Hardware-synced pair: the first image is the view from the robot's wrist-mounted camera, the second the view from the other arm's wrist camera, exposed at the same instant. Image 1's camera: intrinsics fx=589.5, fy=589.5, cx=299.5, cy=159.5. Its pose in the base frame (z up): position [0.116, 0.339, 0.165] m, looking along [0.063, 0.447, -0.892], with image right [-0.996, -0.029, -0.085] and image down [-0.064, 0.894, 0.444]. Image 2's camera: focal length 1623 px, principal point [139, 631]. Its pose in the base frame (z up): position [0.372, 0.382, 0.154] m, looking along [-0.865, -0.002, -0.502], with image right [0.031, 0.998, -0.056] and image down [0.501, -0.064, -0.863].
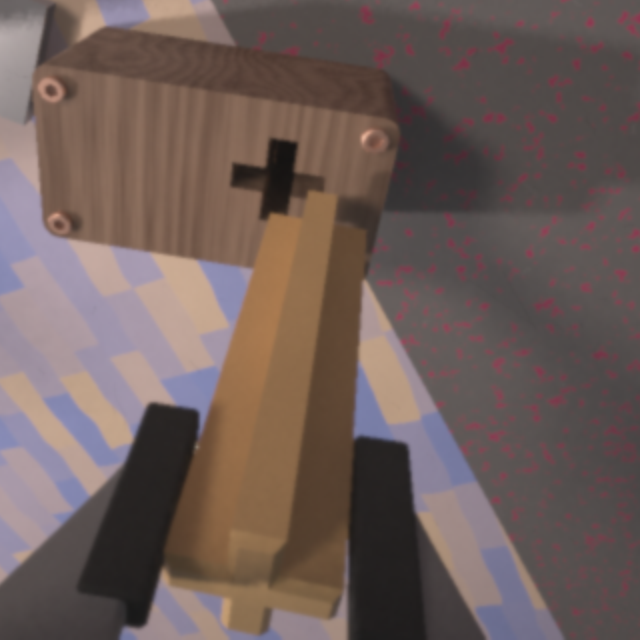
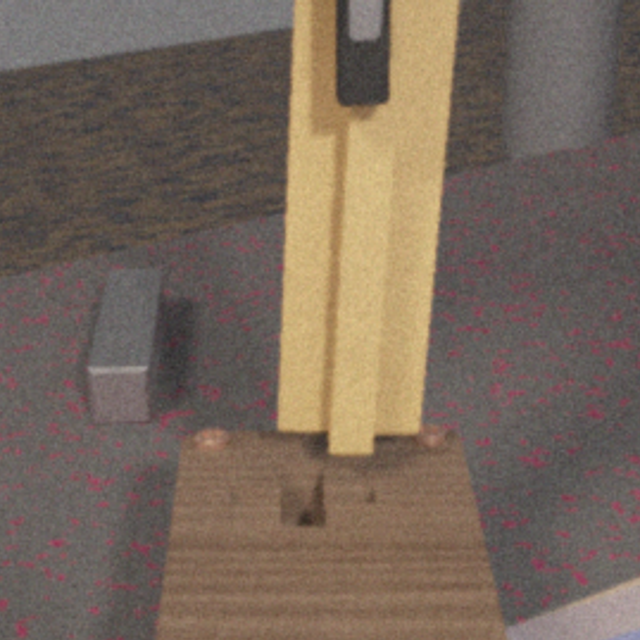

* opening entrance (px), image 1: [278, 182]
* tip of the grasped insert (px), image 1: [317, 229]
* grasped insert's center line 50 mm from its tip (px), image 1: [285, 401]
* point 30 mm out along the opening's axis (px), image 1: [260, 253]
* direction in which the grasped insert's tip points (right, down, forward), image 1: [0.13, -0.48, 0.87]
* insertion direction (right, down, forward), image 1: [0.08, -0.44, 0.89]
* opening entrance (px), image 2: [302, 494]
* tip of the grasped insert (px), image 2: [347, 428]
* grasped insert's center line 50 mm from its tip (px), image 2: [366, 129]
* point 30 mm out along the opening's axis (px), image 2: [301, 319]
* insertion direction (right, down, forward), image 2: [0.06, 0.86, 0.50]
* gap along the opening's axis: 7 mm
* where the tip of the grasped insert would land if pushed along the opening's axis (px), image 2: [346, 464]
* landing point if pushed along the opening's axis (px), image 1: [318, 215]
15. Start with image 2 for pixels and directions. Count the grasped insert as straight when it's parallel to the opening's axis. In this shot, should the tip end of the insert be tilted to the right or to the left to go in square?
It should be tilted to the right.
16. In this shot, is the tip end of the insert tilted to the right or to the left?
It's tilted to the left.
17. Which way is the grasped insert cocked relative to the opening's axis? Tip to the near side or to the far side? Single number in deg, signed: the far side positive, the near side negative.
2
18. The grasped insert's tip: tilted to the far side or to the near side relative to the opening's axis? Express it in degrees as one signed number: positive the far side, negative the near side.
2
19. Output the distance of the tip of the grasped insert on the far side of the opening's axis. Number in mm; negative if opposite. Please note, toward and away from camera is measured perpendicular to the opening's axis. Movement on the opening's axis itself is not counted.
12
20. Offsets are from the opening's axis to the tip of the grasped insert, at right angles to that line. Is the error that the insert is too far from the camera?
Yes
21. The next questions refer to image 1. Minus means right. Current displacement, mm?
-11 mm
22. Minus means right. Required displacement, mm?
11 mm
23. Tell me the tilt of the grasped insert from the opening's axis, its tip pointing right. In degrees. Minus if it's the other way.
2
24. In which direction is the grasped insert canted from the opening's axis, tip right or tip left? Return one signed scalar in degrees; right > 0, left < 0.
2
